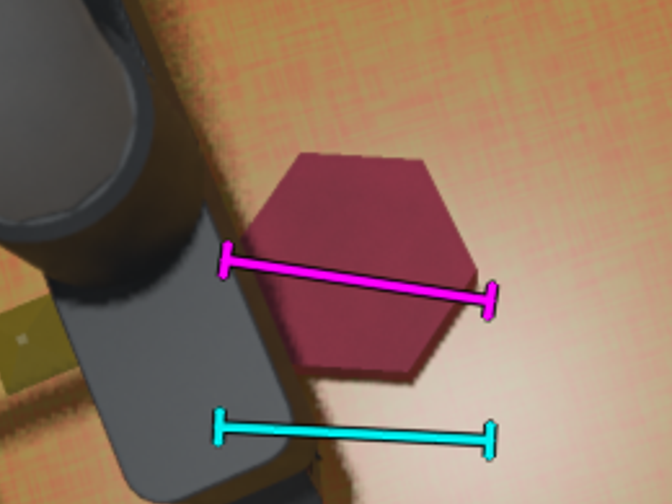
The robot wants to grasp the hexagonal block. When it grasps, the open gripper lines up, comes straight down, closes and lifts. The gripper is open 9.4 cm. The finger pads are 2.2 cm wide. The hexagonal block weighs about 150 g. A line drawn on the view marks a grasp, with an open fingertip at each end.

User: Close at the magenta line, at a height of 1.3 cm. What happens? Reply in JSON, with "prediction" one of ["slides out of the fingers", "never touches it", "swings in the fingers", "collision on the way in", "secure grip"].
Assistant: {"prediction": "secure grip"}
